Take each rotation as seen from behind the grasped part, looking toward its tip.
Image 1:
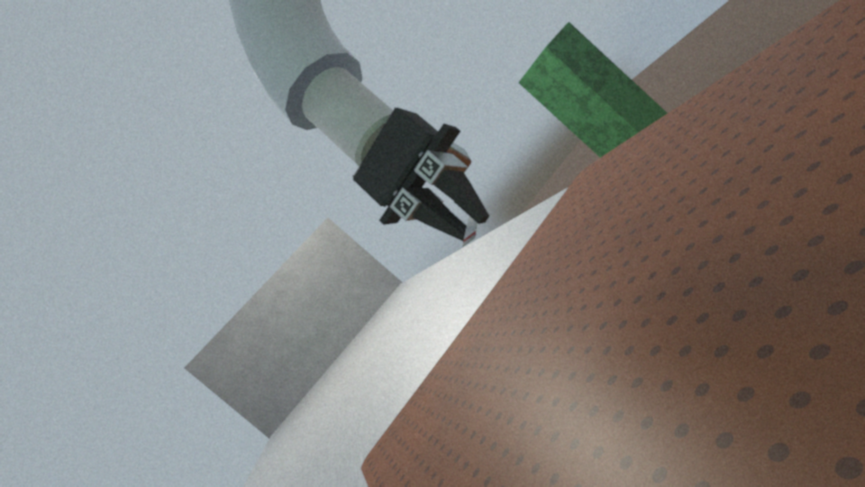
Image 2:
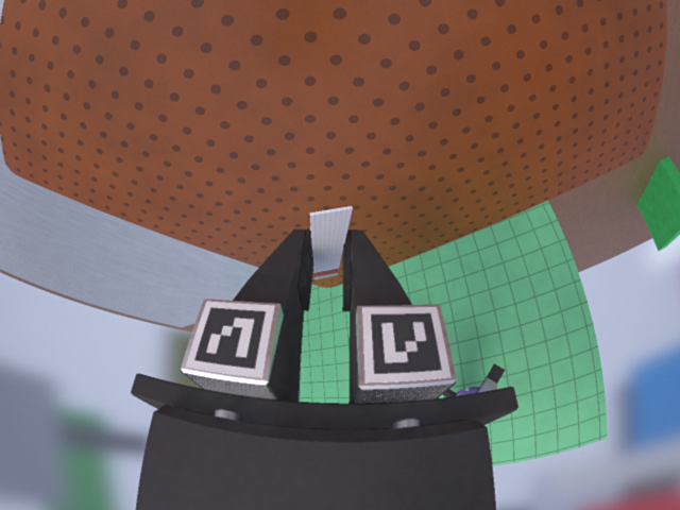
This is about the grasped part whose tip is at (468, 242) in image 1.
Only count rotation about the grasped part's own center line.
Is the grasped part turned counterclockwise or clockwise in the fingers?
counterclockwise
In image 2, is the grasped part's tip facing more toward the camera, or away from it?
away
